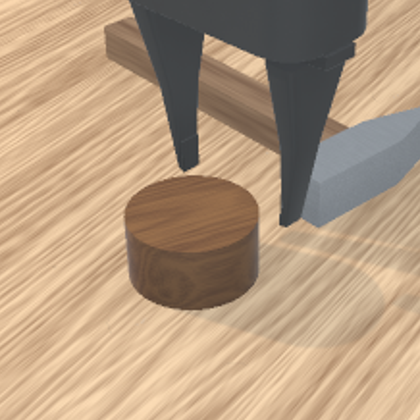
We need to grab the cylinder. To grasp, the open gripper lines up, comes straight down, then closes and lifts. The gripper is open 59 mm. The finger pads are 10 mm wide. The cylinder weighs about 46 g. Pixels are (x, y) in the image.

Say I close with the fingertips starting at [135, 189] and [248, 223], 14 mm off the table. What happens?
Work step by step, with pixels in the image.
Way in: a finger hits the cylinder at [249, 193].
Answer: A finger hits the cylinder on the way in.
